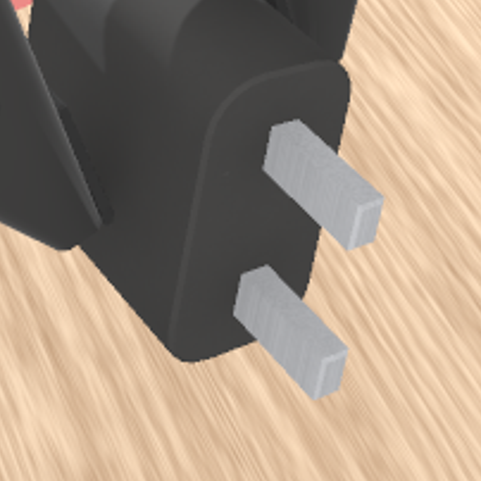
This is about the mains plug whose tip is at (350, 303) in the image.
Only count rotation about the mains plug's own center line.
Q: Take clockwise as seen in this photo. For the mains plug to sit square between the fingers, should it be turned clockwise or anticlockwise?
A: anticlockwise
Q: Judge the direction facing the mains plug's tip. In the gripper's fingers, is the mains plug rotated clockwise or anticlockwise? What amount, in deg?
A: 26.5° clockwise
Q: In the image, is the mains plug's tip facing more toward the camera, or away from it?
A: toward
